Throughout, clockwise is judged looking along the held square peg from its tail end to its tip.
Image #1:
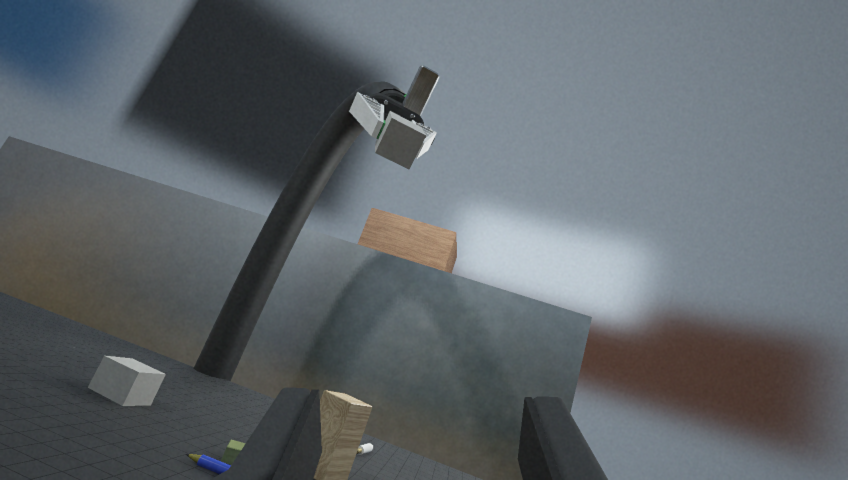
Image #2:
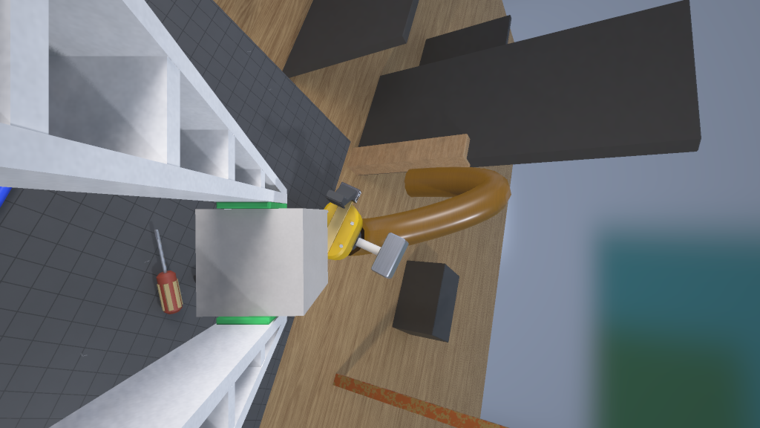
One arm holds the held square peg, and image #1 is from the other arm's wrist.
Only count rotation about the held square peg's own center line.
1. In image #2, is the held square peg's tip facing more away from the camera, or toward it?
away

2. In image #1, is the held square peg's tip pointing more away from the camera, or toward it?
toward

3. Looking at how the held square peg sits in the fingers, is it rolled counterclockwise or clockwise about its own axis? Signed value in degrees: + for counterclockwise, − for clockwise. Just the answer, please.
0.5
